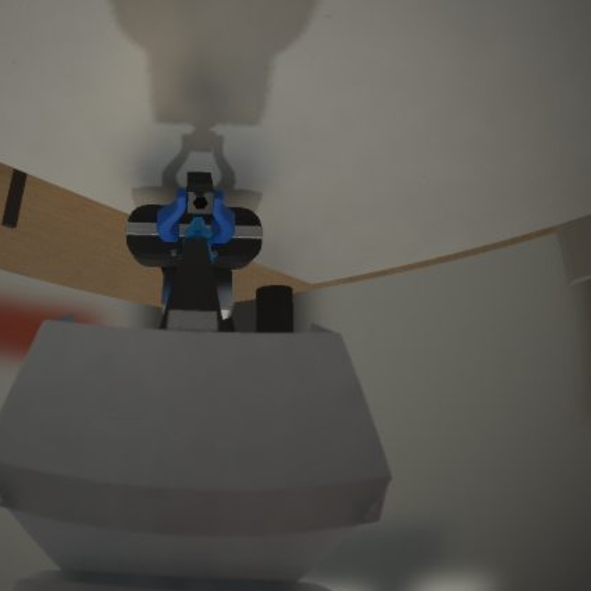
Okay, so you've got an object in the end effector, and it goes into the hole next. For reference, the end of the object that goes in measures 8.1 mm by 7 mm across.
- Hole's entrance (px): (200, 203)
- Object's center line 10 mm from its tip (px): (197, 230)
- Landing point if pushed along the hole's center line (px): (196, 205)
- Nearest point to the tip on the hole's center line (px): (202, 220)
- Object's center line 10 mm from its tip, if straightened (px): (198, 231)
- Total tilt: 3 degrees
